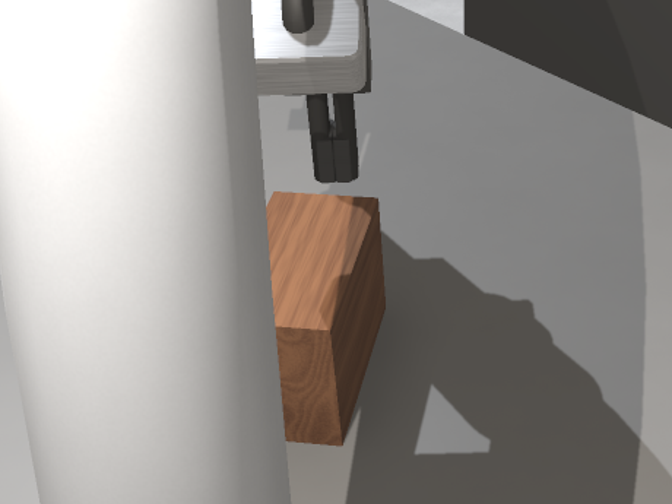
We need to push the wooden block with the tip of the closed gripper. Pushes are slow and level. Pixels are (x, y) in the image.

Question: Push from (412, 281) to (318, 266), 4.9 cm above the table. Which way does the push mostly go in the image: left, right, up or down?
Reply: left

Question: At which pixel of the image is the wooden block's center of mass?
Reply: (306, 313)

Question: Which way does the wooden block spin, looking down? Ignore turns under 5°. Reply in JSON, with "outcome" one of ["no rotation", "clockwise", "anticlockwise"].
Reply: {"outcome": "anticlockwise"}
